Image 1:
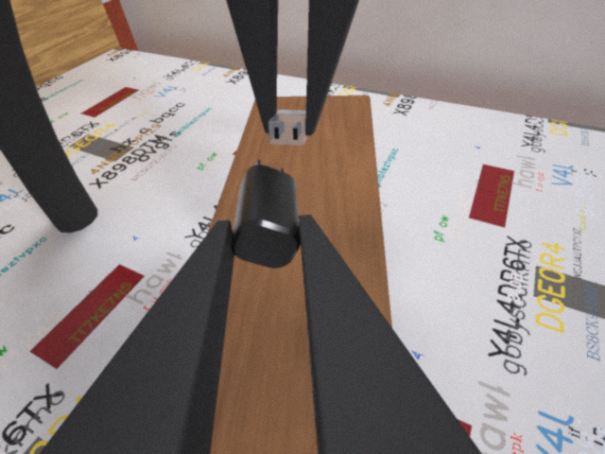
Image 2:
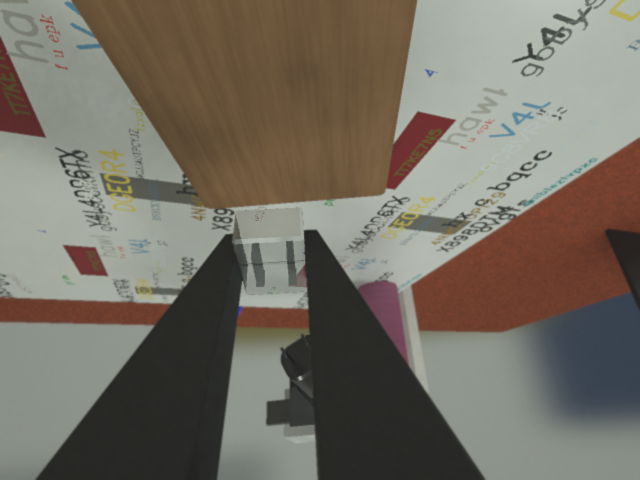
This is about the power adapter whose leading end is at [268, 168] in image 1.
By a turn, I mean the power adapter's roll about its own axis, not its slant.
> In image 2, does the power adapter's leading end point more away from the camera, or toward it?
Toward
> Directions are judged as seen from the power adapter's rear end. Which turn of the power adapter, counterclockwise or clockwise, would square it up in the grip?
Counterclockwise
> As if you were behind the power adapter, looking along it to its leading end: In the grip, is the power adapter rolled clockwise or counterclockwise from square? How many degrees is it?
27 degrees clockwise
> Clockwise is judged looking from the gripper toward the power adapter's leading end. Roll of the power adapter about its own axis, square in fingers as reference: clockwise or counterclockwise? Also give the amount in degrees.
27 degrees clockwise
